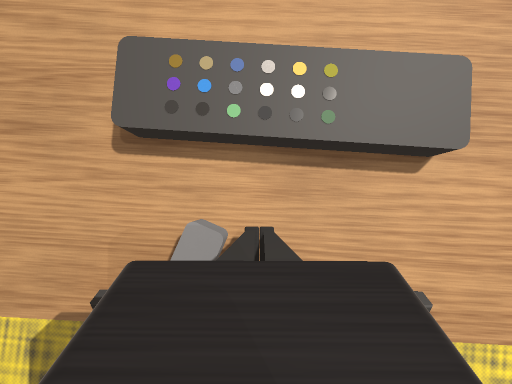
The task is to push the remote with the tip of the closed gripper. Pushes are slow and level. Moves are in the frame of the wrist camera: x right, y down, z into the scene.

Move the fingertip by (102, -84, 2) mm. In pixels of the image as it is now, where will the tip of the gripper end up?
(449, 74)

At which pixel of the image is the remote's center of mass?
(287, 99)

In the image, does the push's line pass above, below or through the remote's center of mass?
Below it

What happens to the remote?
It slides, and turns counterclockwise by about 20° (seen from above).
